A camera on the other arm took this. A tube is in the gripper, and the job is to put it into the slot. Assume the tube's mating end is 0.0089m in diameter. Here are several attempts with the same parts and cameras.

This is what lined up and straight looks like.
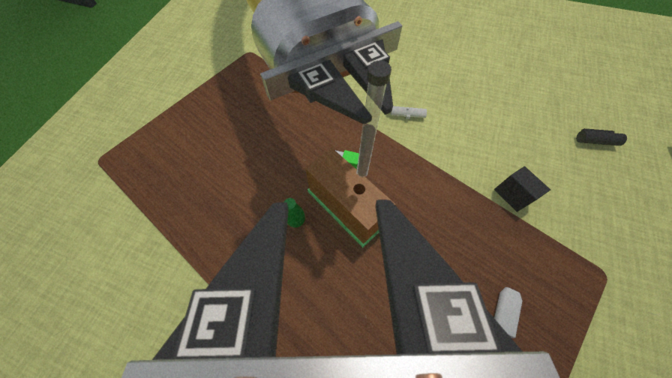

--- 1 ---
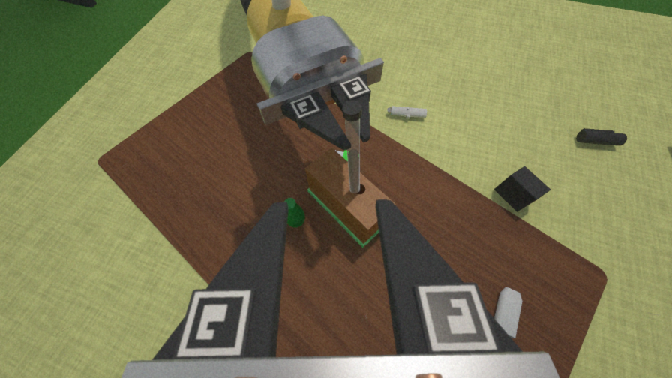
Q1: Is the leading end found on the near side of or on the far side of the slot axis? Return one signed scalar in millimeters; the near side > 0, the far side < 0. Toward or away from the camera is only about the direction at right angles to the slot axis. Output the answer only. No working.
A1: 2.8
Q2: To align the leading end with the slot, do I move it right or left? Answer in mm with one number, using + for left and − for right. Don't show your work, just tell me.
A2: -4.0
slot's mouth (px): [359, 189]

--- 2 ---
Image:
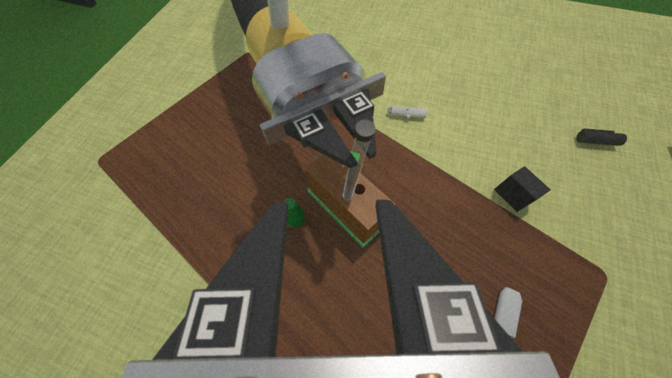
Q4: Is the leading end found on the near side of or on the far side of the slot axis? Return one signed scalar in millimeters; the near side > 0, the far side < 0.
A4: 9.9
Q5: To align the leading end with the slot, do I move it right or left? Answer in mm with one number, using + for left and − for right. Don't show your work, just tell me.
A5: -9.6
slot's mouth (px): [359, 189]

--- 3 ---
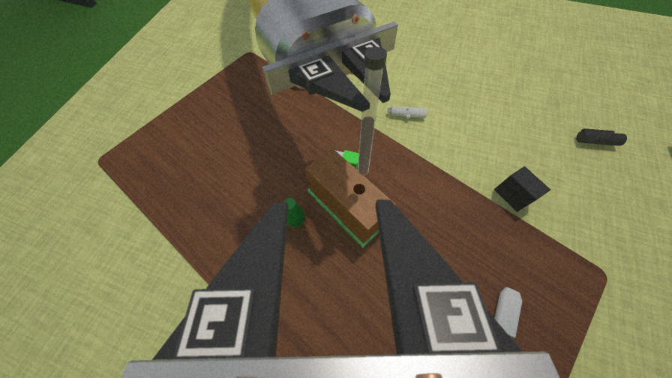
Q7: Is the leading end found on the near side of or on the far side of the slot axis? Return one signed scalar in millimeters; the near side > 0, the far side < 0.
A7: -1.5
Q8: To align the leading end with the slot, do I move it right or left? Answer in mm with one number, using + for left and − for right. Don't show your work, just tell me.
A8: 0.5
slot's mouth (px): [359, 189]

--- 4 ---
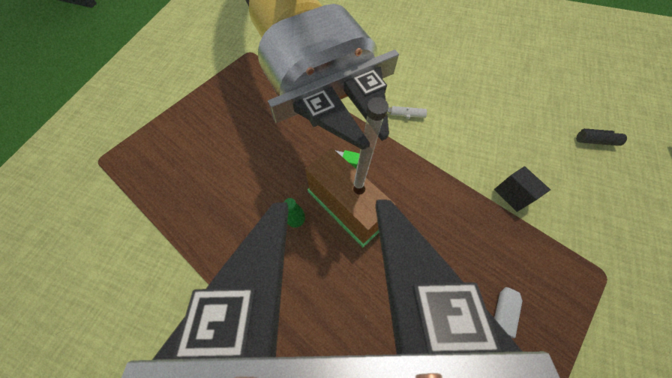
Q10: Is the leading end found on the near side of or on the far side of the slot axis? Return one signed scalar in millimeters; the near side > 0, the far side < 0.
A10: 0.6
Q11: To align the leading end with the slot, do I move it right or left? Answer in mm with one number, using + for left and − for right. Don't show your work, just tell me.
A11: -1.3
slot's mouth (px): [359, 189]
